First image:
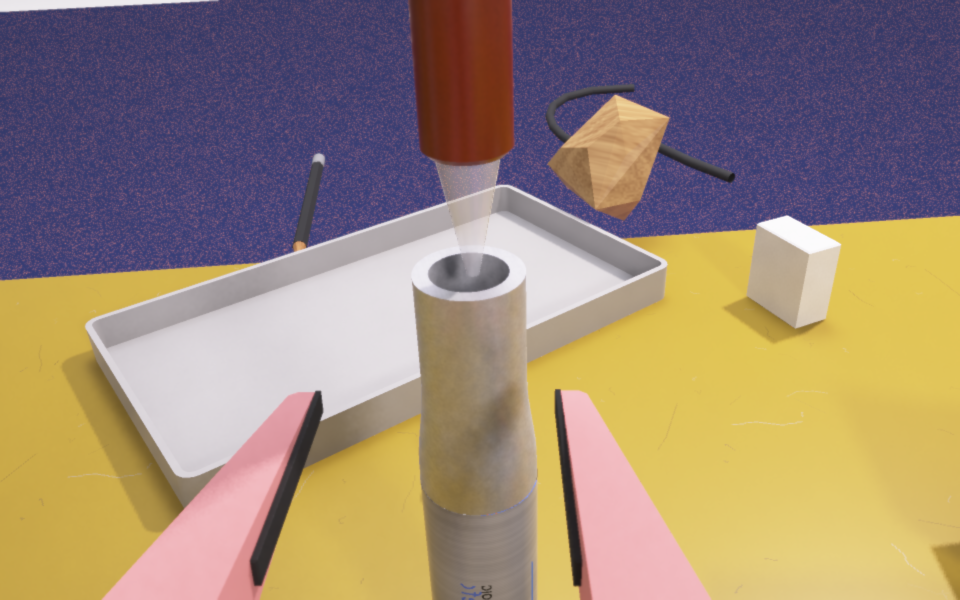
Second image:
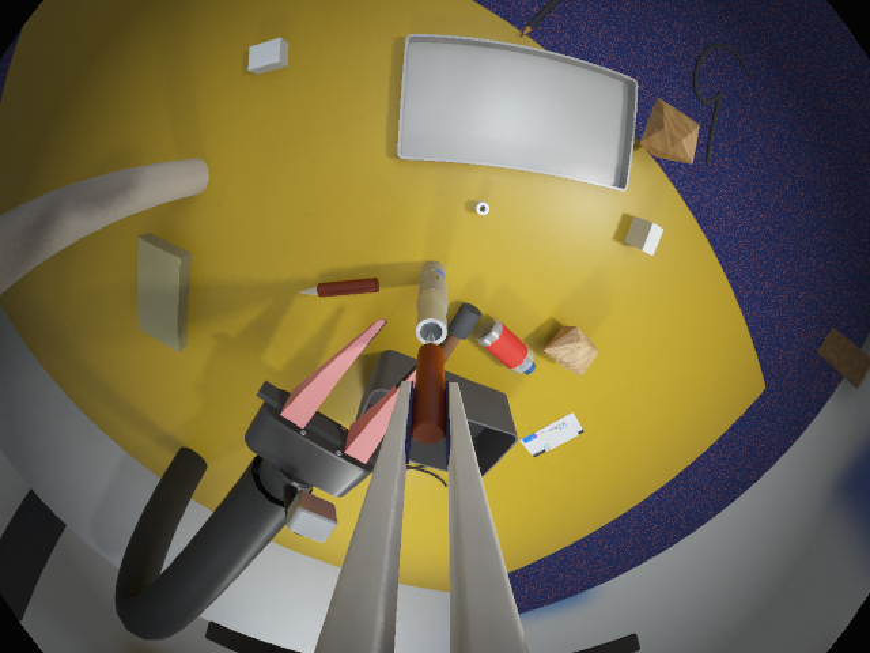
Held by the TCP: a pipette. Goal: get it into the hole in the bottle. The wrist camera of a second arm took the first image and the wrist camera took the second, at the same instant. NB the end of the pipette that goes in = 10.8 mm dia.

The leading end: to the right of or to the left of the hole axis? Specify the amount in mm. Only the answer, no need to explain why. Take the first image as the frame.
1 mm right

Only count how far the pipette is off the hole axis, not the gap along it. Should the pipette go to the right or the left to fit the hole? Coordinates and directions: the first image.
It should go to the left.

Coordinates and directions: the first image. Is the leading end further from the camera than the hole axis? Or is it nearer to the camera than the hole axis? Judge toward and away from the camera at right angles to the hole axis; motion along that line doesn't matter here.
nearer

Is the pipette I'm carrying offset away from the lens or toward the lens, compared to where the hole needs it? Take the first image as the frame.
It's offset toward the lens.

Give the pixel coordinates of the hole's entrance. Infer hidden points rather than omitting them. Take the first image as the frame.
(468, 271)

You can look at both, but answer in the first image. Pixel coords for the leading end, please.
(473, 273)

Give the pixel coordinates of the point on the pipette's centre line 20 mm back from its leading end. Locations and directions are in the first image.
(467, 162)

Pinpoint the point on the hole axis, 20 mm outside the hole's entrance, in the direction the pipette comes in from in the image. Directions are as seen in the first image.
(463, 161)

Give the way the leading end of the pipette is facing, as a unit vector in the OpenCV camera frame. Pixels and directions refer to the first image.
[0.04, 0.86, 0.51]

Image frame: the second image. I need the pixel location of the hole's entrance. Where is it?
(431, 332)

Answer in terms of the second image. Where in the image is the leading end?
(431, 334)

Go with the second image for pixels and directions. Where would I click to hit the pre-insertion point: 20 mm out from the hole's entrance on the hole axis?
(430, 349)

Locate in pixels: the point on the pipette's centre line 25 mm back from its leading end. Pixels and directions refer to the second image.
(430, 356)

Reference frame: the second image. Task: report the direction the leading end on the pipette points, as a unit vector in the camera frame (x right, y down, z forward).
[0.01, -0.47, 0.88]

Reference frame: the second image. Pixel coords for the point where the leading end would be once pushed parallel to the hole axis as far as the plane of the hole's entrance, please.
(431, 334)

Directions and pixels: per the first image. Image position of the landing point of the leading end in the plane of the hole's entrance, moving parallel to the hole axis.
(473, 274)
